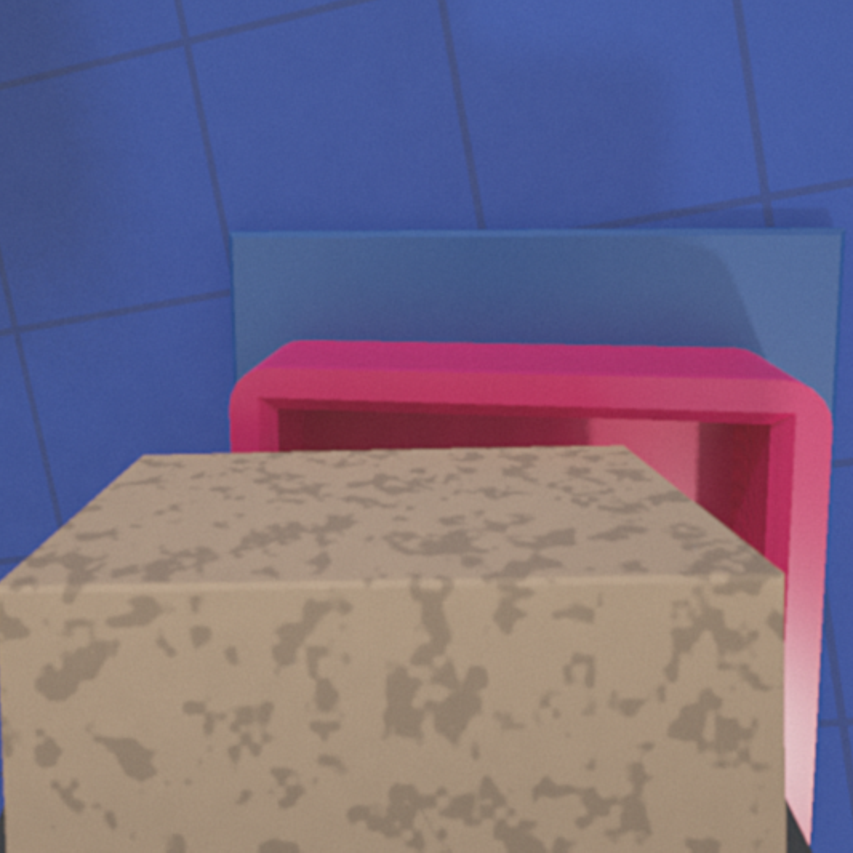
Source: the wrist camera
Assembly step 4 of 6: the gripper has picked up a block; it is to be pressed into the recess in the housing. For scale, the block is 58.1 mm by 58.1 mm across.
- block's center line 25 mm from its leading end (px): [391, 837]
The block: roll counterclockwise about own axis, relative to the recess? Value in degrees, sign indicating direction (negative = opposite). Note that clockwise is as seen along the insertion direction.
1
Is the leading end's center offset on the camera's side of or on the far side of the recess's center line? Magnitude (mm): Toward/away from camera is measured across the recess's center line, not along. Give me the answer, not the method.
far side, 2.7 mm
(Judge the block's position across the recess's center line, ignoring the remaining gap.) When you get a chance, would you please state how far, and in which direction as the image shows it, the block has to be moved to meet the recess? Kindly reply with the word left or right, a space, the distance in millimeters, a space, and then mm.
right 14.8 mm
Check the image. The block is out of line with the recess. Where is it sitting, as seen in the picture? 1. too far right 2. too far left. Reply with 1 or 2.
2
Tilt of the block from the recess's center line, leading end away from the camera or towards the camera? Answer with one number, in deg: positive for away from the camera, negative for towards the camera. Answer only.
5
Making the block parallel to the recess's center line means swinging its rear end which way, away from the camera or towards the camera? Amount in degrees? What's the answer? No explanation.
away, 5°
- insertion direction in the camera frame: [0.16, -0.11, 0.98]
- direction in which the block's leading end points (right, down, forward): [0.02, -0.03, 1.00]
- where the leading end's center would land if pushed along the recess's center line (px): [393, 654]
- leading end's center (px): [387, 684]
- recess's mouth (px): [510, 652]
